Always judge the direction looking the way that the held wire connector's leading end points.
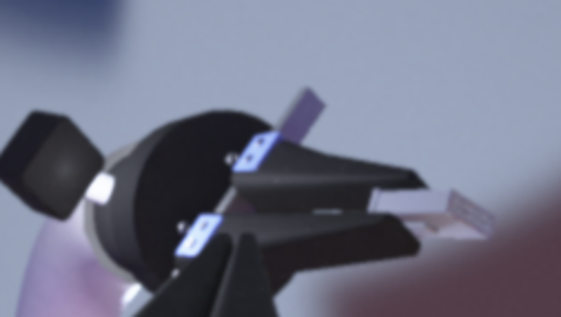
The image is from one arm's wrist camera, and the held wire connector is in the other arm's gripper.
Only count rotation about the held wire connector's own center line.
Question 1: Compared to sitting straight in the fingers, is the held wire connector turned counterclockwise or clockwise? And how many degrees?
clockwise, 17°
